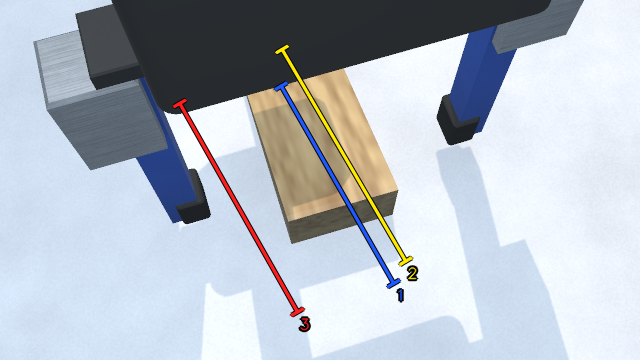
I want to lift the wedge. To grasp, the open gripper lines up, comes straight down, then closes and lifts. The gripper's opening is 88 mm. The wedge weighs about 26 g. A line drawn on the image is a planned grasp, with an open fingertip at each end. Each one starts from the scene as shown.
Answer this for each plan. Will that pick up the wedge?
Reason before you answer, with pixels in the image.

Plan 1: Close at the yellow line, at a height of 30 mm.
Open fingertips: (282, 49) and (405, 261)
Way in: clear.
Between the pads: nothing. They close 6 mm short of it.
Answer: No.

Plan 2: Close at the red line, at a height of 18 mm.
Open fingertips: (179, 103) and (297, 311)
Way in: clear.
Between the pads: nothing. They close 6 mm to the side of it.
Answer: No.
